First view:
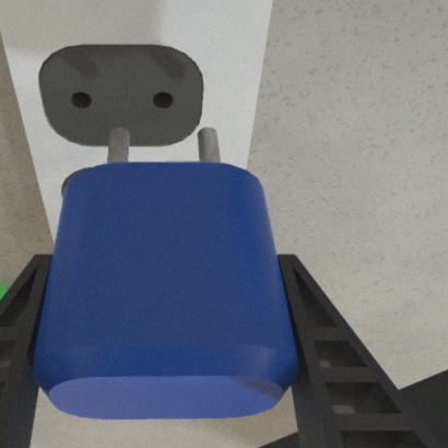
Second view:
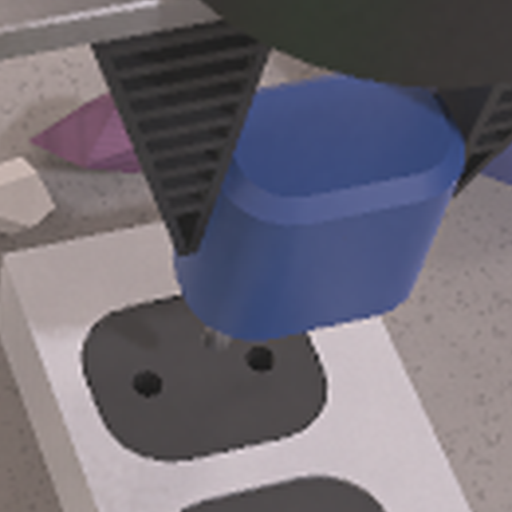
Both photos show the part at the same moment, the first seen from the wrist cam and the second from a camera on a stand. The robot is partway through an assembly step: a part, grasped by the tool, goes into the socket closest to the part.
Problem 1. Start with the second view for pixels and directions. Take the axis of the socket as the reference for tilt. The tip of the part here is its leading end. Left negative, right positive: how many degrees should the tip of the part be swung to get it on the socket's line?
2°
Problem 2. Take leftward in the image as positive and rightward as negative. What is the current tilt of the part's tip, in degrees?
2°
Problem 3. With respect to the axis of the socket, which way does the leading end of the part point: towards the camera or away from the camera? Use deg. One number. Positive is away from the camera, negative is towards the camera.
2
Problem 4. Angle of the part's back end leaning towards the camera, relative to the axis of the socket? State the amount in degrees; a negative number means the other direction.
2
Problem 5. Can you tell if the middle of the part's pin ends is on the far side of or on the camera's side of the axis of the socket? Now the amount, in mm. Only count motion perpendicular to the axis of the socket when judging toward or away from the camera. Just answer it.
3.9 mm to the far side
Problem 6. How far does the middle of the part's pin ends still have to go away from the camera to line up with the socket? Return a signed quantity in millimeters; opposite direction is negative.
-3.9
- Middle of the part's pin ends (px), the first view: (163, 132)
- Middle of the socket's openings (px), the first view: (122, 100)
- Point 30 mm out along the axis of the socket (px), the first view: (110, 201)
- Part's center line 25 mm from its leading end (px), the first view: (164, 232)
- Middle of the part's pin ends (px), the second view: (273, 329)
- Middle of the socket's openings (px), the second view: (204, 371)
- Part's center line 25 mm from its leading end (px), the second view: (303, 239)
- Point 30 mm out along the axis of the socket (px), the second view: (230, 258)
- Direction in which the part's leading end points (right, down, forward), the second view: [-0.11, 0.55, 0.83]
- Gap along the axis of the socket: 9.8 mm
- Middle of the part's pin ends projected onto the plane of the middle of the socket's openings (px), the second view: (263, 365)
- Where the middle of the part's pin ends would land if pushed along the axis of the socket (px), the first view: (163, 104)
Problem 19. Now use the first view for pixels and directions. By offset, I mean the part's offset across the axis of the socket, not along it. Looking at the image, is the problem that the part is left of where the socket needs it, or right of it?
It's right of it.
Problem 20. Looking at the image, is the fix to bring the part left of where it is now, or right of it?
The fix is to bring it left.
